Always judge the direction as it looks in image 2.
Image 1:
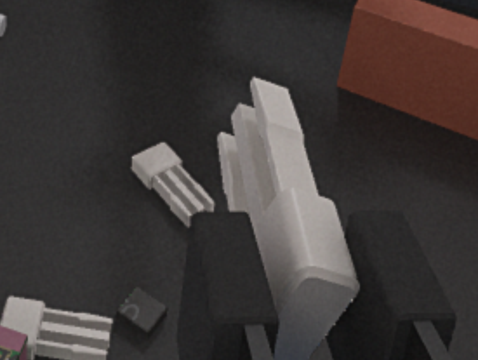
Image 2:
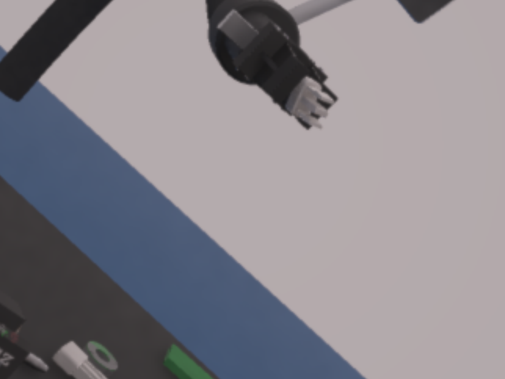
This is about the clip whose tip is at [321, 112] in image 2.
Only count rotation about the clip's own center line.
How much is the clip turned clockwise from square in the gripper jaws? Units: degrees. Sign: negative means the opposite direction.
-19.1

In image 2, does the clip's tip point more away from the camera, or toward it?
Toward

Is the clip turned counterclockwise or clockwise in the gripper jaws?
Counterclockwise
